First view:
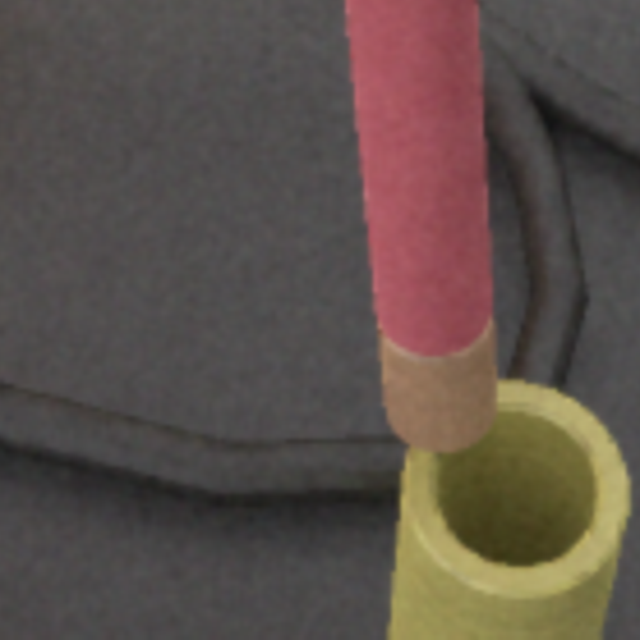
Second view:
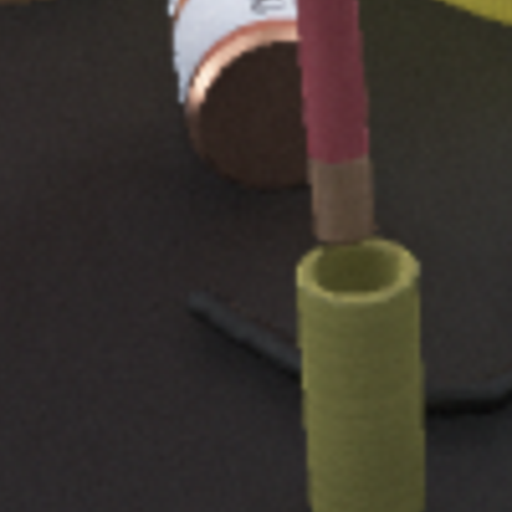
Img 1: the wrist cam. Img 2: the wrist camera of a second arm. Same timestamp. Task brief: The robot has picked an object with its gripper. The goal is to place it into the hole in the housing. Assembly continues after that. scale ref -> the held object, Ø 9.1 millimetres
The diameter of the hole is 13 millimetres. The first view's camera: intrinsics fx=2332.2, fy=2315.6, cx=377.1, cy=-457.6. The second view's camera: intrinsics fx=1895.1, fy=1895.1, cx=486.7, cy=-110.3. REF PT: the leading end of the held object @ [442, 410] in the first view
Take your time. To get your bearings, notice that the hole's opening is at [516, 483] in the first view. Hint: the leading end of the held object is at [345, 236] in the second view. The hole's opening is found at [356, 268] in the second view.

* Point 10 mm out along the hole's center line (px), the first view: [526, 420]
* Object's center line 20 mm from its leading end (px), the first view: [430, 256]
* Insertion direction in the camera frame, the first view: [-0.04, 0.75, 0.66]
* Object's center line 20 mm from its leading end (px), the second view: [335, 112]
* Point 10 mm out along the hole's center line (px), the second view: [353, 209]
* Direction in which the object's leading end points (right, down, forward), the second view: [0.06, 0.97, 0.24]
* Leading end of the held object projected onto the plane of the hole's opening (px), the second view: [346, 240]
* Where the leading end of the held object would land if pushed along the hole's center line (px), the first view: [441, 413]
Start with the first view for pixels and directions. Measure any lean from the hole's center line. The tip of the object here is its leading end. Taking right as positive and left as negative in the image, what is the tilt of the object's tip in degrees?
6°
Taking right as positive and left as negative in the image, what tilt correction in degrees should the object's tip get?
-6°
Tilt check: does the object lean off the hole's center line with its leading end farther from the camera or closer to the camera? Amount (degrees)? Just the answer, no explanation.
4° closer
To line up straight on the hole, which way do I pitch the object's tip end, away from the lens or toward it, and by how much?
Away from the lens, 4°
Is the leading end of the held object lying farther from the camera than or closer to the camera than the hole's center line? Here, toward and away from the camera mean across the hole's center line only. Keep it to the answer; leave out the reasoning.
Farther
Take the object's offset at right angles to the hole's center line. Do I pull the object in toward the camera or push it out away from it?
Pull it in toward the camera, 4.8 mm.
